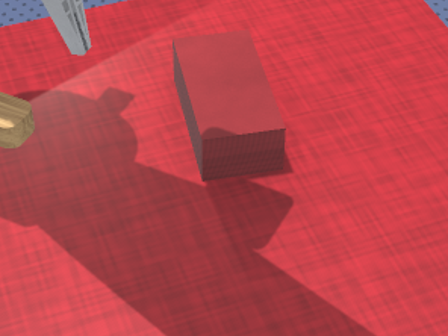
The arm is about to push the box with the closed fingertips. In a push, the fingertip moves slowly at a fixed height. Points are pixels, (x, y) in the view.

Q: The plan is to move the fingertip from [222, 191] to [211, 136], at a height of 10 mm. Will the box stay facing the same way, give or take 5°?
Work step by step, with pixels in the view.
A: In the view, it goes mostly up.
The center of mass is at [226, 102]. Projected to the push's height, it's at [226, 109].
The push's line passes left of the center of mass.
Pushing up, left of the center of mass, turns it clockwise.
Answer: No.
